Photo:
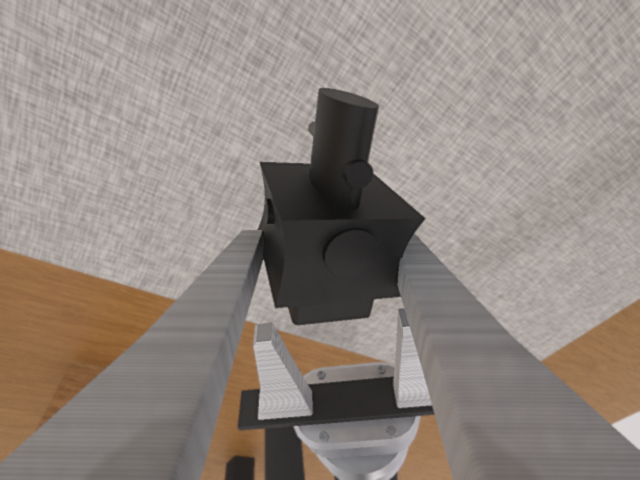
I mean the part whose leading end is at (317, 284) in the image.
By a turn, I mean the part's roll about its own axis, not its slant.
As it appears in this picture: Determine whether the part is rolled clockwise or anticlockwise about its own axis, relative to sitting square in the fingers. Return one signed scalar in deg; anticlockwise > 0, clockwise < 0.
+17
